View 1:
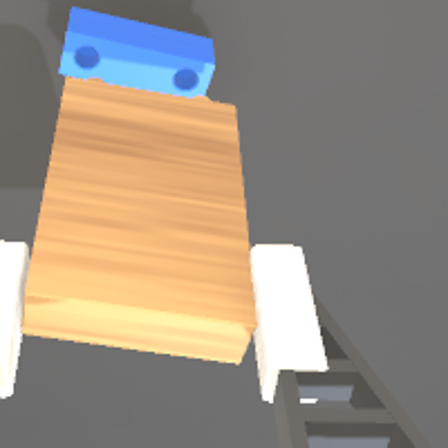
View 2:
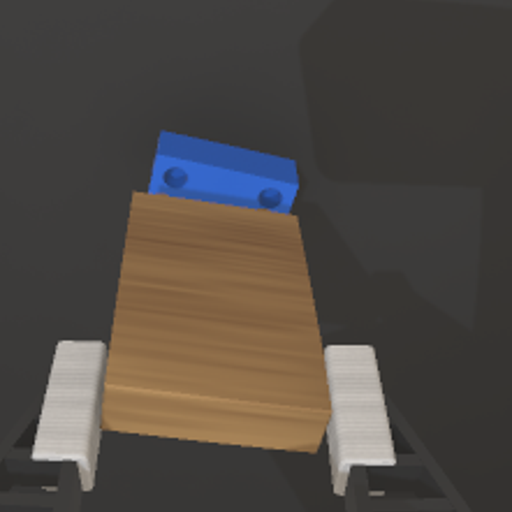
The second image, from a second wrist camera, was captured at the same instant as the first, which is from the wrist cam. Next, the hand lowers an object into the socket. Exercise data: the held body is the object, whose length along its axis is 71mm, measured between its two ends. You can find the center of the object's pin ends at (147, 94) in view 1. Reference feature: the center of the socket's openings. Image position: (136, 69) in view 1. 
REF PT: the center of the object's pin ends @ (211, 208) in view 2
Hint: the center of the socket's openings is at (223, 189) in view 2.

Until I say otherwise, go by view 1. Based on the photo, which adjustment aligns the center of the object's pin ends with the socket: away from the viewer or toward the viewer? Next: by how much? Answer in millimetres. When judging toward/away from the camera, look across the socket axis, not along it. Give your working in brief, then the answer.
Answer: View 1: leading end at (147, 94), socket at (136, 69)
View 2: leading end at (211, 208), socket at (223, 189)
Let g be the gap along the axis, d the offset away from view 1's camera, and s the offset to the right in view 1
s ≈ 2.8 mm
In view 1 it looks 5.8 mm out along the axis: 0.5 g + 0.87 d - 0.01 s = 5.8
In view 2 it looks 4.9 mm out along the axis: 0.51 g - 0.86 d - 0.01 s = 4.9
Solving: g = 10.6 mm, d = 0.6 mm
Final answer: 0.6 mm toward
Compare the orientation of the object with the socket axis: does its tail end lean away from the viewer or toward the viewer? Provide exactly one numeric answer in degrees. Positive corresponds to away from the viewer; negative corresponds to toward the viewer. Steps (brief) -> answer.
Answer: If it were straight, the object would be seen about 32° from end-on
It's seen about 34° from end-on
Its tail end leans 34 - 32 = 2° away from the viewer, so its leading end points toward the viewer
Final answer: 2
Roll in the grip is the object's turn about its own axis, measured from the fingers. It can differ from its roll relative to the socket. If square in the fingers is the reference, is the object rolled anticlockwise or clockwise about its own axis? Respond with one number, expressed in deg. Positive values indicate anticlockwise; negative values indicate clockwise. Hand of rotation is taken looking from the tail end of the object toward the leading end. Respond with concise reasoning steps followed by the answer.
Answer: Across its leading end, its midline runs from (84, 83) to (210, 105)
Square in the fingers, that would run from (83, 92) to (212, 96)
So it's rolled about 10° clockwise
Final answer: -10
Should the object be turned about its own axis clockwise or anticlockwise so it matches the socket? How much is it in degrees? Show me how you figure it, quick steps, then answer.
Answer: Across its leading end, its midline runs from (84, 83) to (210, 105)
Matched to the socket, that would run from (85, 80) to (209, 108)
So it's rolled about 4° anticlockwise
Final answer: 4 degrees clockwise
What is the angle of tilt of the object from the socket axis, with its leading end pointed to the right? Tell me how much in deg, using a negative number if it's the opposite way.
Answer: 1
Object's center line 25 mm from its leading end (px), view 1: (144, 160)
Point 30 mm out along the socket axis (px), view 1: (134, 138)
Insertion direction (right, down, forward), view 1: [0.02, -0.66, 0.75]
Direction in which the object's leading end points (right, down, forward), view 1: [0.04, -0.69, 0.73]
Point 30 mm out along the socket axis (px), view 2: (222, 257)
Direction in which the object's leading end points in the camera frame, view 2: [-0.01, -0.63, 0.77]
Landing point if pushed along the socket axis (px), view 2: (212, 186)
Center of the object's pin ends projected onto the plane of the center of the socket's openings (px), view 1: (148, 71)
